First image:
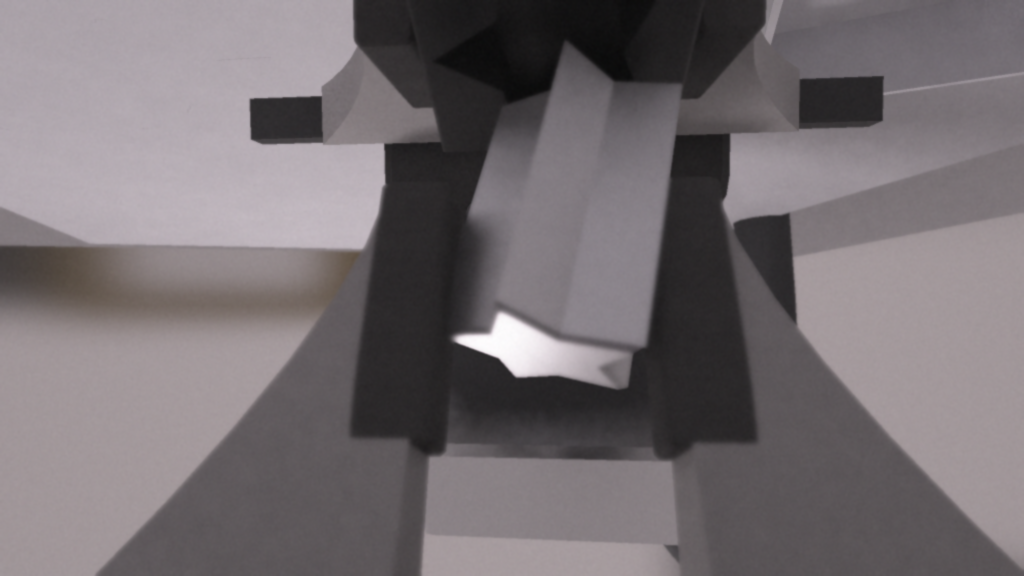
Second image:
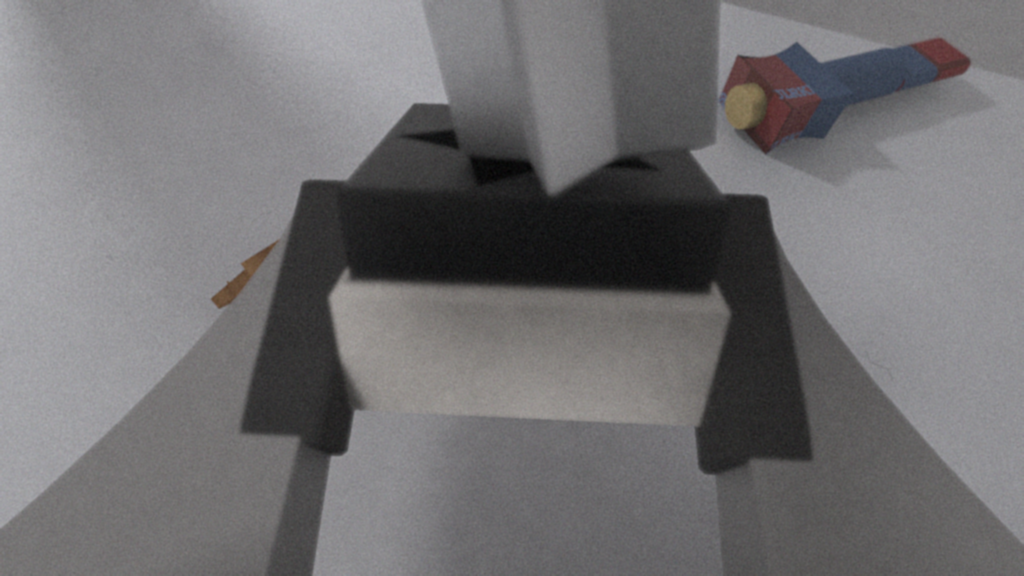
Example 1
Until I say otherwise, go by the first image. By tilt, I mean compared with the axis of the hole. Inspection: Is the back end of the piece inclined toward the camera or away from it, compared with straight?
The back end is inclined 5° away from the camera.
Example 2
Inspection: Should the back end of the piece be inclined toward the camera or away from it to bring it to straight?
The back end should be inclined 5° toward the camera.
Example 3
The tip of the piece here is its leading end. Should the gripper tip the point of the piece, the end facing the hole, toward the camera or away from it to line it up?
Away from it
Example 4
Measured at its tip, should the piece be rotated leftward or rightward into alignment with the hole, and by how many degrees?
Leftward, 12°
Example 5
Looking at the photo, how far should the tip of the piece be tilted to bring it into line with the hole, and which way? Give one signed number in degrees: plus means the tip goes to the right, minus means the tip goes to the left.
-12°
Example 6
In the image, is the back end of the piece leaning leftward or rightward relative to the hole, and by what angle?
Leftward, 12°
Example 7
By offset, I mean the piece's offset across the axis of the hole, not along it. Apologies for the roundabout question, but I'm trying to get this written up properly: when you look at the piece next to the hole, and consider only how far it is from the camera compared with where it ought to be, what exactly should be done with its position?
Move it closer to the camera
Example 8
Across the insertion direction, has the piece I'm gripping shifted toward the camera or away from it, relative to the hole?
It has shifted away from the camera.
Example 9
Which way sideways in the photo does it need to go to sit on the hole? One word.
left
